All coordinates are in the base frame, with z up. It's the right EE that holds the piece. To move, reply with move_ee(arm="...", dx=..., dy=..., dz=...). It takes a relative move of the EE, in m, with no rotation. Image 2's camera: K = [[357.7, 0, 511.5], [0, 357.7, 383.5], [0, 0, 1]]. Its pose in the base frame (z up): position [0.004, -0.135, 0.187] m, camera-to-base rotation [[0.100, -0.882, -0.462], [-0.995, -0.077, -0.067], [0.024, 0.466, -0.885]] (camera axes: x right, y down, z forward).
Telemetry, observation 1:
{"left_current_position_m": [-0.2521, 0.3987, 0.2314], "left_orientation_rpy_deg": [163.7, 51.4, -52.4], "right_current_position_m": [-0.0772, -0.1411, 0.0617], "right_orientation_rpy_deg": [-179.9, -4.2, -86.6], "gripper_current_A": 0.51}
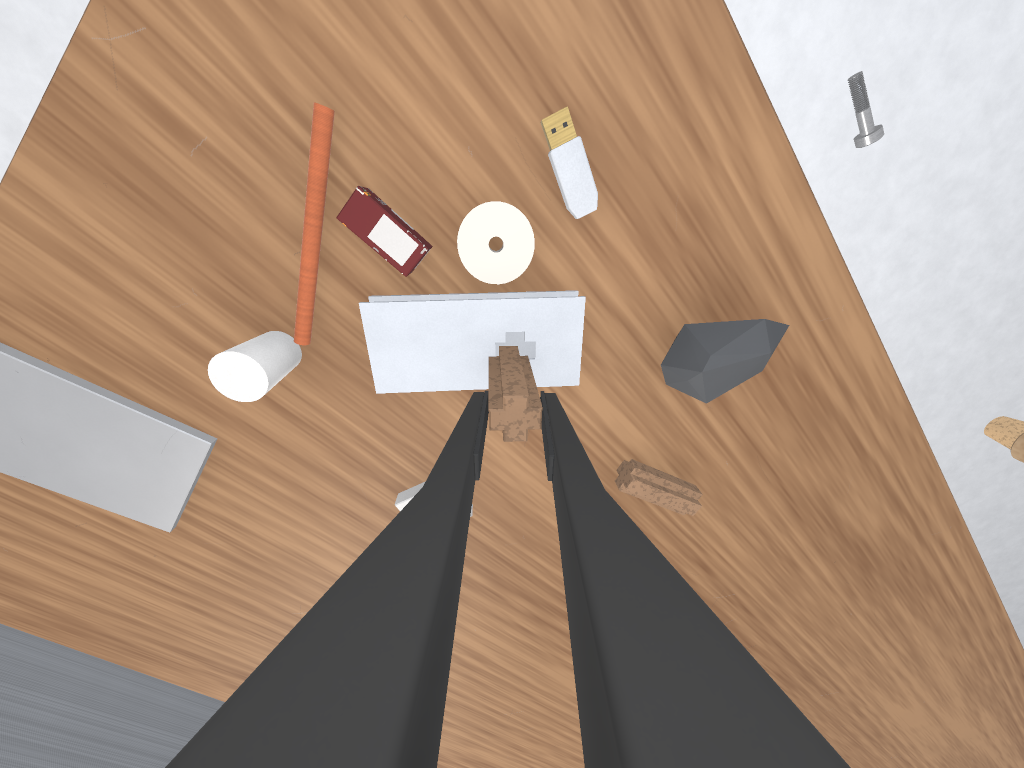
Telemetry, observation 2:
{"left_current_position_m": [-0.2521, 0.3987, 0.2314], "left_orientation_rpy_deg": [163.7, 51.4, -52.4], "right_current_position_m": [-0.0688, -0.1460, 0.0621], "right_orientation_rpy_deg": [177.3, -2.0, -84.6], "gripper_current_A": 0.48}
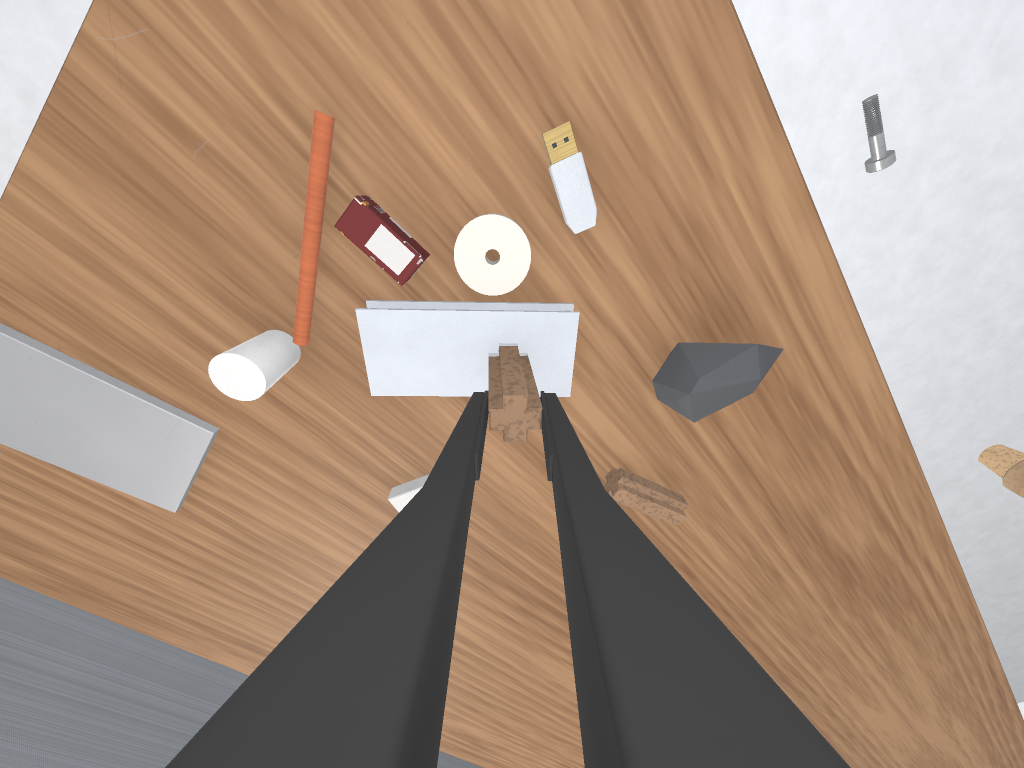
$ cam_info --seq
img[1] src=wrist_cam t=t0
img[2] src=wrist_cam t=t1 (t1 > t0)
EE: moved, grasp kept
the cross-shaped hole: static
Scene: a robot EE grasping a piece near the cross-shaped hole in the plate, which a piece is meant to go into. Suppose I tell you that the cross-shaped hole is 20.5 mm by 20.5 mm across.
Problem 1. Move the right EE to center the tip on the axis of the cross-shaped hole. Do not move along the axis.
move_ee(arm="right", dx=0.0000, dy=0.0000, dz=0.0000)
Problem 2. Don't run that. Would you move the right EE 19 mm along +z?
move_ee(arm="right", dx=0.0000, dy=0.0000, dz=0.0190)
